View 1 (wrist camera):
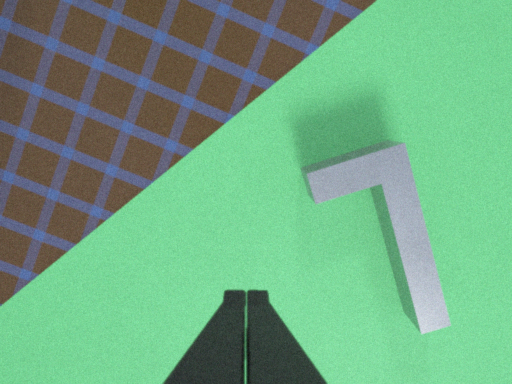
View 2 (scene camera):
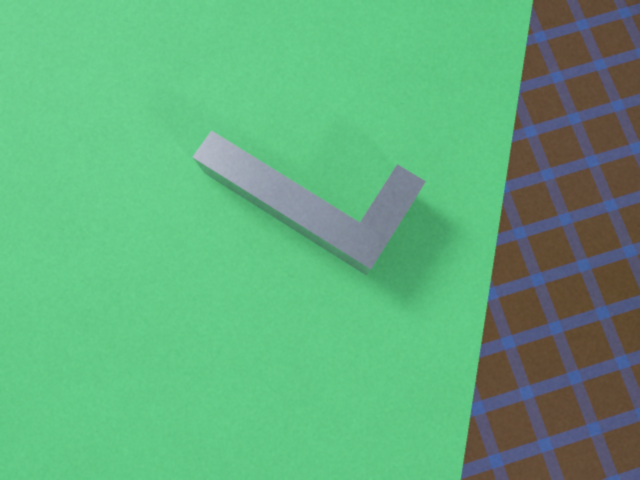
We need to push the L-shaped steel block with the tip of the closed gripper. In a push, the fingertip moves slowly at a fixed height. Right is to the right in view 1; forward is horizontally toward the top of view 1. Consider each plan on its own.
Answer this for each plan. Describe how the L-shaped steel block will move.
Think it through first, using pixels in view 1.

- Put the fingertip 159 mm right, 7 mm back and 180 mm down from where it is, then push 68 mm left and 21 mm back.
Center of mass: [388, 220]
Path: [464, 207] to [371, 236]
Looking along the push, its line passes 10 mm left of the center of mass.
Pushing on the left turns it clockwise.
Answer: It slides, and turns clockwise by about 20° (seen from above).

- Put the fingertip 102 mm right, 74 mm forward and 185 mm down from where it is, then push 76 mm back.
Center of mass: [388, 220]
Path: [390, 94] to [384, 199]
Looking along the push, its line passes 1 mm left of the center of mass.
That leaves almost no lever to turn it.
Answer: It slides along with almost no turn.

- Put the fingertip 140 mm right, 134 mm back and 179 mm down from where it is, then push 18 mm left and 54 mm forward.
Center of mass: [388, 220]
Path: [426, 367] to [408, 302]
Looking along the push, its line passes 1 mm left of the center of mass.
That leaves almost no lever to turn it.
Answer: It slides along with almost no turn.

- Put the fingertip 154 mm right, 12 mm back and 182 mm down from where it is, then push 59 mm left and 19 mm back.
Center of mass: [388, 220]
Path: [455, 213] to [375, 238]
Looking along the push, its line passes 14 mm left of the center of mass.
Pushing on the left turns it clockwise.
Answer: It slides, and turns clockwise by about 25° (seen from above).

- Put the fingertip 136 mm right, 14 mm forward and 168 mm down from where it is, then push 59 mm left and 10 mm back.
Center of mass: [388, 220]
Path: [442, 181] to [357, 195]
Looking along the push, its line passes 23 mm right of the center of mass.
Pushing on the right turns it counterclockwise.
Answer: It slides, and turns counterclockwise by about 30° (seen from above).
